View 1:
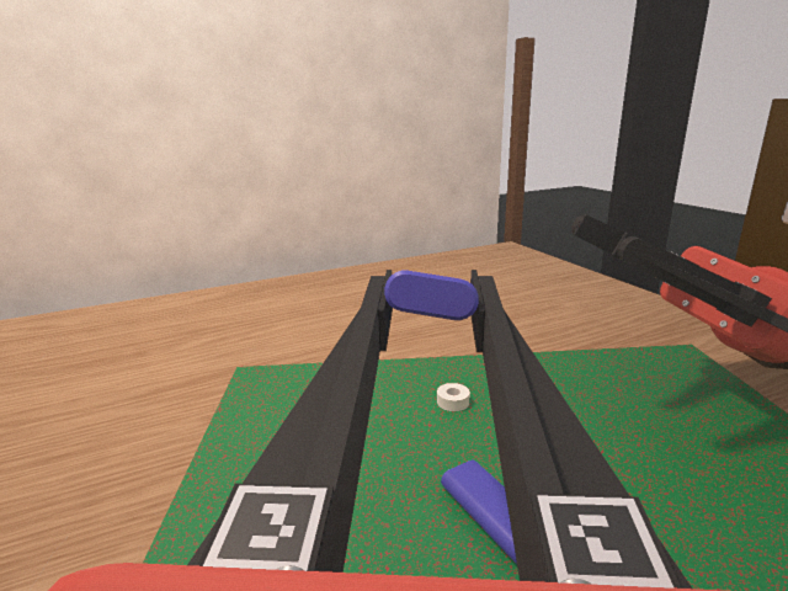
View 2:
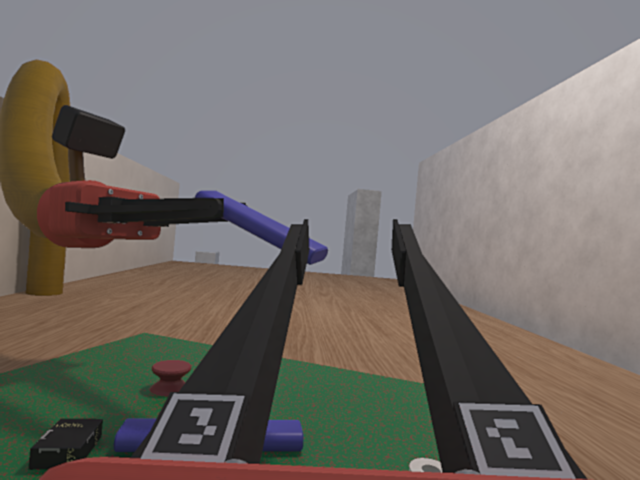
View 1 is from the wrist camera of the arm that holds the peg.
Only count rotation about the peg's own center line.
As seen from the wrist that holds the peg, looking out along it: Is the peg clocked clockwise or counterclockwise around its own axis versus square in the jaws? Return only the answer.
Clockwise
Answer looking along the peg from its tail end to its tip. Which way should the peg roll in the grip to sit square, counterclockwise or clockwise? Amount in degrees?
9° counterclockwise
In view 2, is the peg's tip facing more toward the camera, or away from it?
Toward
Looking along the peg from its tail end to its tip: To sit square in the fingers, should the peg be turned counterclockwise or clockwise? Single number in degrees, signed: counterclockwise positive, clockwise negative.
9
